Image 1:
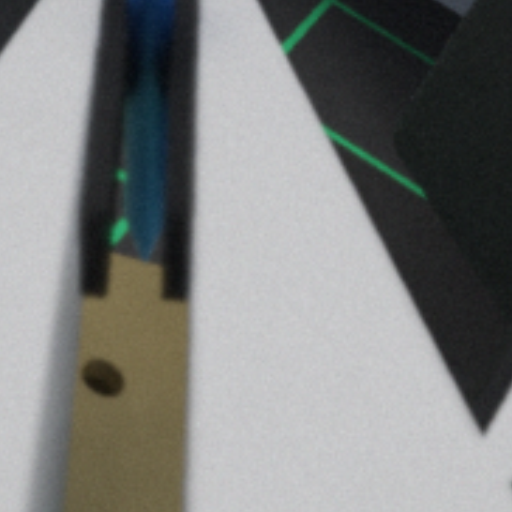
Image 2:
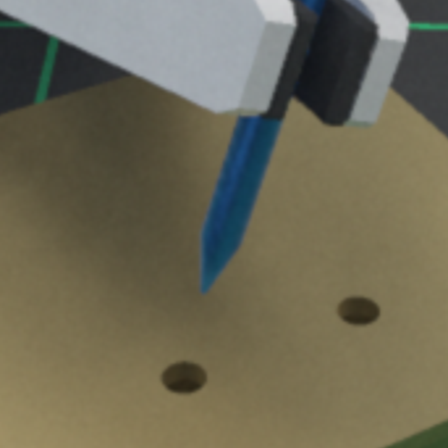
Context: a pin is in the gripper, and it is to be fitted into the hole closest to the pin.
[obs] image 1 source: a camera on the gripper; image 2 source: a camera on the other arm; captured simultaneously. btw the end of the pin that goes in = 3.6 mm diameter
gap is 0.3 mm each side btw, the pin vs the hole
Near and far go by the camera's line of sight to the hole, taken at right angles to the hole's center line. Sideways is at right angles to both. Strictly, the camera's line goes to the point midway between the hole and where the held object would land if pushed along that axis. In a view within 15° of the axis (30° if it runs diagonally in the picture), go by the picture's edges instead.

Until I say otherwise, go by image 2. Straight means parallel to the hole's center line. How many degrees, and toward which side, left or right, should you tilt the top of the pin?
17.4 degrees, left
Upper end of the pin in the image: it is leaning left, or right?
right
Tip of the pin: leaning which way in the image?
Left
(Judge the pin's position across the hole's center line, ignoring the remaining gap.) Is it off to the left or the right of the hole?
right
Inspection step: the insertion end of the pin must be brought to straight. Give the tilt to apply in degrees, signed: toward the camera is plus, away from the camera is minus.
-12.4°
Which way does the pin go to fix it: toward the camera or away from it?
Away from the camera, 2.2 mm.
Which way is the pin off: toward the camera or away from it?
Toward the camera, 2.2 mm.
